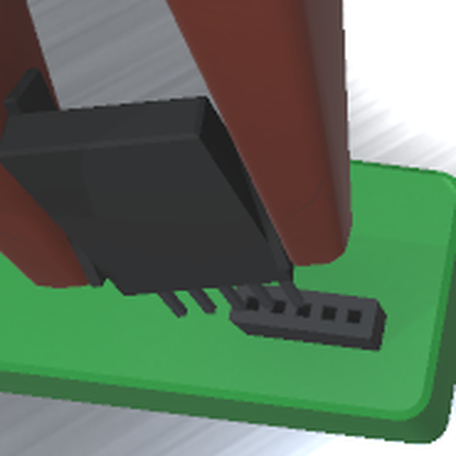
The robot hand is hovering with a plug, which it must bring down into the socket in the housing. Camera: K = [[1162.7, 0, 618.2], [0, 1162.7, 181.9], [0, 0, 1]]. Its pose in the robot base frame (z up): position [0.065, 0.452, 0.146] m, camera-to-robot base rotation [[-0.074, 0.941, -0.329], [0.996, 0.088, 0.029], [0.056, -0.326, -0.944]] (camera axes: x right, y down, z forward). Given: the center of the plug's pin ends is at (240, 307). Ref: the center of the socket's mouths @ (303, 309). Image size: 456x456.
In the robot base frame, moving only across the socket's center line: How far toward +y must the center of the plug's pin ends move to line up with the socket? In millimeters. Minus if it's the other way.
+1.6
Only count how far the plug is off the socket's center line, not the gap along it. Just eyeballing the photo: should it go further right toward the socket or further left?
It should go further right.
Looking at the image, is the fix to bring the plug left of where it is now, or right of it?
The fix is to bring it right.
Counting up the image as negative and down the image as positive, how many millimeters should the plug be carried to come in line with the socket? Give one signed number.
-3.5 mm
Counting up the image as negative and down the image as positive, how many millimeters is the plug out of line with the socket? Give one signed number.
+3.5 mm
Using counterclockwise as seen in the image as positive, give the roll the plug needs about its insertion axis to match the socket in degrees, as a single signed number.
-10.3
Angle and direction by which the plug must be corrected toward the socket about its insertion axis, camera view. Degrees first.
10.3° clockwise
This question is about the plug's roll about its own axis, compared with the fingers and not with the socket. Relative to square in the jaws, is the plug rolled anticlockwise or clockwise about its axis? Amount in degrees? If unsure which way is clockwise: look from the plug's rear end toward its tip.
0.0°
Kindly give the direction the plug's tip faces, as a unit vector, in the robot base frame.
[0.24, 0.15, -0.96]
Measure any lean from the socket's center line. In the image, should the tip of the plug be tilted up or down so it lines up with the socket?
up
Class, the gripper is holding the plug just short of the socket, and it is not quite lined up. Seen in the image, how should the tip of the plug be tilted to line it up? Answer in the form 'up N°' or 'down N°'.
up 14.2°
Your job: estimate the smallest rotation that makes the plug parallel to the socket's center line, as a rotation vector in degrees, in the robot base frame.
[-9, 14, 0]
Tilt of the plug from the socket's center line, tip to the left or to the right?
Right
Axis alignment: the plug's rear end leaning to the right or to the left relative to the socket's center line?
Left
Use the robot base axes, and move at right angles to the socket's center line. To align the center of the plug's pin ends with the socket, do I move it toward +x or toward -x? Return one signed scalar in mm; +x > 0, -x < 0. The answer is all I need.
-3.6
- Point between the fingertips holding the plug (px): (198, 261)
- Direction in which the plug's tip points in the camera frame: [0.08, 0.55, 0.83]
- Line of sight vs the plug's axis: 34.9°
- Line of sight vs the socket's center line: 17.3°
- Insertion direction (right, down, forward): [-0.06, 0.33, 0.94]
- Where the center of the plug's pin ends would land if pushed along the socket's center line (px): (281, 344)
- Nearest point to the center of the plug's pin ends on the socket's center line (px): (266, 268)
